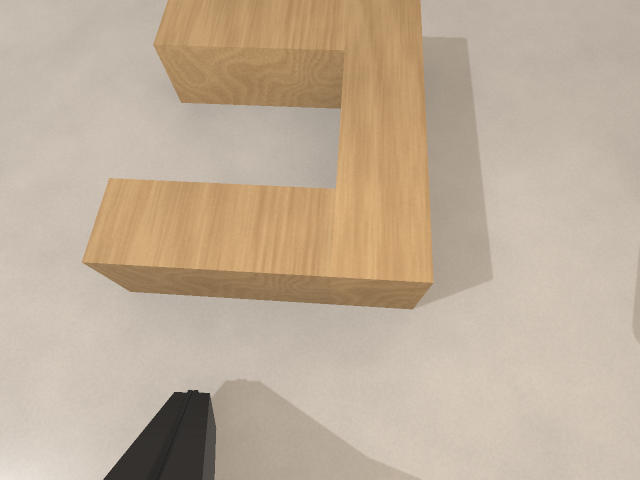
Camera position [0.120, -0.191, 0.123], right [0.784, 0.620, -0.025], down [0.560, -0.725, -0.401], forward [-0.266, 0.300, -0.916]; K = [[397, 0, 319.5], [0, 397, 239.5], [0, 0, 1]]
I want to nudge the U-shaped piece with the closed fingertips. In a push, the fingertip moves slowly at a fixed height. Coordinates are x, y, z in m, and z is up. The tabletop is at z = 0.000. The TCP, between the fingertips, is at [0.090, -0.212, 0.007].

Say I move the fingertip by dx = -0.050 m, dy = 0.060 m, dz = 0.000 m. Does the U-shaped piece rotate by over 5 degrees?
Yes.

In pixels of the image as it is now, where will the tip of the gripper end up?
[218, 166]

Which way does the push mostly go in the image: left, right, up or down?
up

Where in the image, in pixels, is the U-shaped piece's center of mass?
[303, 140]

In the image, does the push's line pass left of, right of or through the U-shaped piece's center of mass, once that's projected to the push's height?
Left of it

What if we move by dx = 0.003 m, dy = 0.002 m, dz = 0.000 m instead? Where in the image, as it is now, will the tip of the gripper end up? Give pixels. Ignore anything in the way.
[209, 408]
